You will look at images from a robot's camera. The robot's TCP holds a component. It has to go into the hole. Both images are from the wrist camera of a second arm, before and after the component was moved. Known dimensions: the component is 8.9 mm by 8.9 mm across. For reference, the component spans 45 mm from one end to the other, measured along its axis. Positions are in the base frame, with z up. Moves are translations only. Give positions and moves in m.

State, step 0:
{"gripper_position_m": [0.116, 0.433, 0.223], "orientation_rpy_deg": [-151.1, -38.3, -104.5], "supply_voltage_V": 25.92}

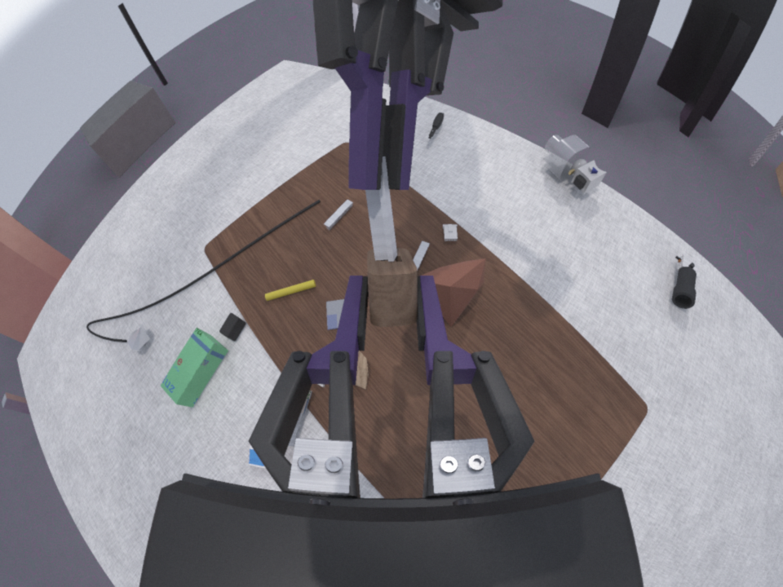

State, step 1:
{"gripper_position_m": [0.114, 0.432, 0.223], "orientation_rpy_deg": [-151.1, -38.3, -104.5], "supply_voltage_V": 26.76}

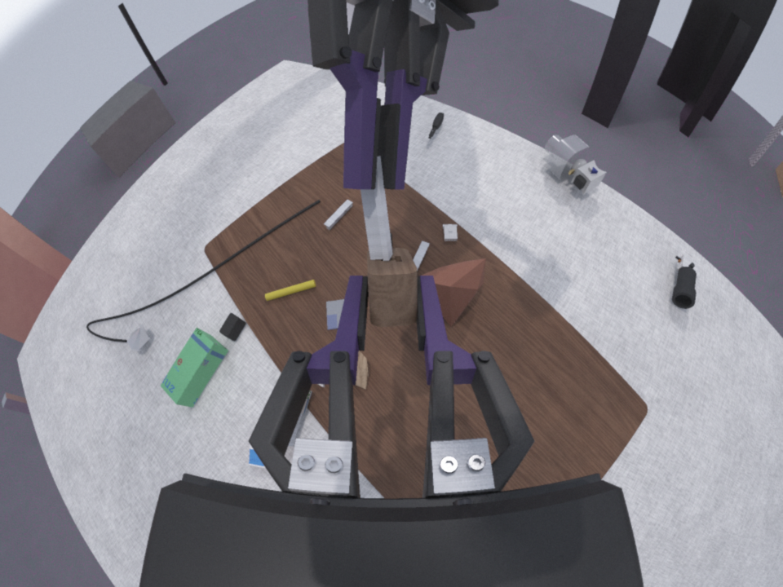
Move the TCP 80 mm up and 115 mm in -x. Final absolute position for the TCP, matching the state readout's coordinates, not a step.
[-0.001, 0.432, 0.303]
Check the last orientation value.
[-151.1, -38.3, -104.5]
